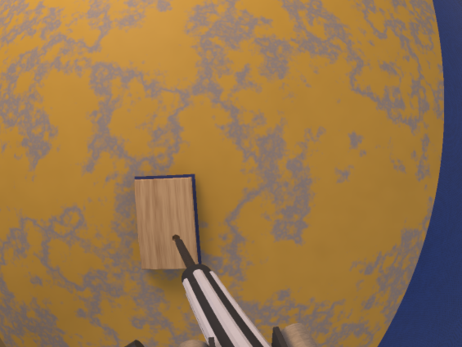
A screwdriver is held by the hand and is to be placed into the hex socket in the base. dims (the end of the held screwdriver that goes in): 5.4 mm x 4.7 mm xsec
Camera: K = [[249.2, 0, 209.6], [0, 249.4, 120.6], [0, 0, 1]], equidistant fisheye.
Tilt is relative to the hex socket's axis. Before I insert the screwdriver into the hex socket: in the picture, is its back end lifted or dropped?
Dropped
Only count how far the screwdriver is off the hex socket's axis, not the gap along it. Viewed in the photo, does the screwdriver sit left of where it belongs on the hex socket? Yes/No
No
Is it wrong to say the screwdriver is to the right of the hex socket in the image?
No
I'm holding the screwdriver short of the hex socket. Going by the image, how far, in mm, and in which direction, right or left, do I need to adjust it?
2.4 mm, left
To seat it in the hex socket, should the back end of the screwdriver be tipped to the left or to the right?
left
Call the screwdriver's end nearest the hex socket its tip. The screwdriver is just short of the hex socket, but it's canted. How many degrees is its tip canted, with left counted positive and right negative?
+14°
